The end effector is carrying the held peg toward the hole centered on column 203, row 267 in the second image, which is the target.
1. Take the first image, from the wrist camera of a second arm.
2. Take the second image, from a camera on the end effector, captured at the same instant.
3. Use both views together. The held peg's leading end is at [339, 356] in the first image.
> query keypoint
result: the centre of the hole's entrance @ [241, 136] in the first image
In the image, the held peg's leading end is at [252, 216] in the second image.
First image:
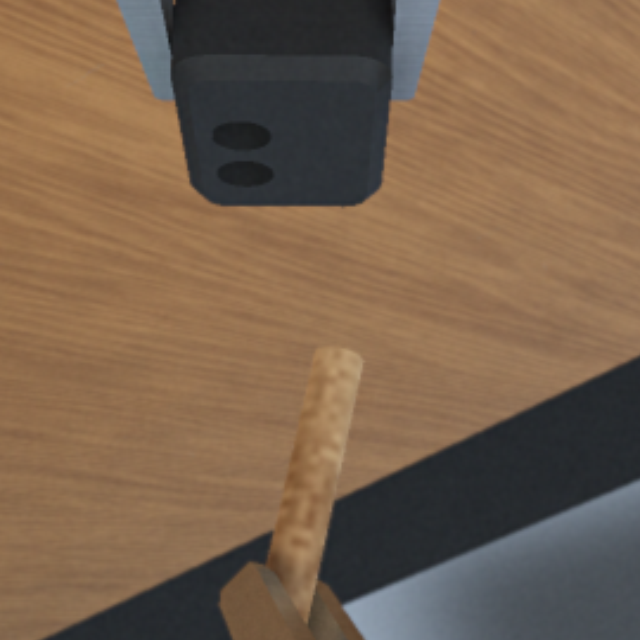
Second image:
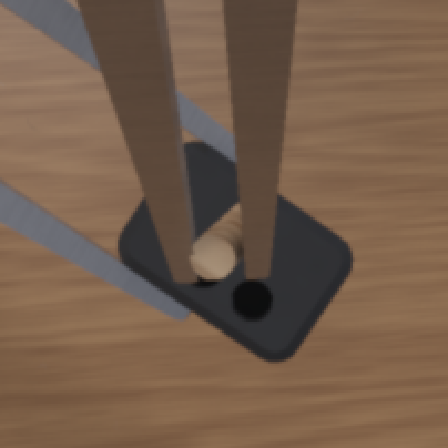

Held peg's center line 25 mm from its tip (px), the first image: [296, 551]
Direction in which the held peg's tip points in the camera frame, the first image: [0.20, -0.91, 0.36]
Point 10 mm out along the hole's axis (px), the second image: [200, 268]
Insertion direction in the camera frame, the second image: [-0.03, -0.19, 0.98]
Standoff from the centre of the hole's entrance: 29 mm
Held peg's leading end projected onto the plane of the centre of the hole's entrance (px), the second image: [253, 218]
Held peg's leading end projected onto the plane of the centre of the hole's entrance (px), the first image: [338, 146]
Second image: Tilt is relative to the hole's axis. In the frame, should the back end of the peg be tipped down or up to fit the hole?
up
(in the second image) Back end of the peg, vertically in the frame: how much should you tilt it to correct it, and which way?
9°, up
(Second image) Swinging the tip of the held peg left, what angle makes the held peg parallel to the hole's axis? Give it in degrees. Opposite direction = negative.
+8
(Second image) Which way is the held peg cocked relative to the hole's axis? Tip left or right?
Right
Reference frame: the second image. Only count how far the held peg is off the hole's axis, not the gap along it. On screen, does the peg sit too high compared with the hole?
Yes
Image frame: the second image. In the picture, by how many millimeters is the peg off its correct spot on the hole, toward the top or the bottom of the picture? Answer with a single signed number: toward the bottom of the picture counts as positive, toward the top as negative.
-9 mm
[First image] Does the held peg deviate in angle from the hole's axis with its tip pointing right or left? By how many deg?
Right, 12°
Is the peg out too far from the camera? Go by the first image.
Yes
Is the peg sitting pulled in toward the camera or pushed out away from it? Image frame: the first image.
Pushed out away from the camera, 2 mm.
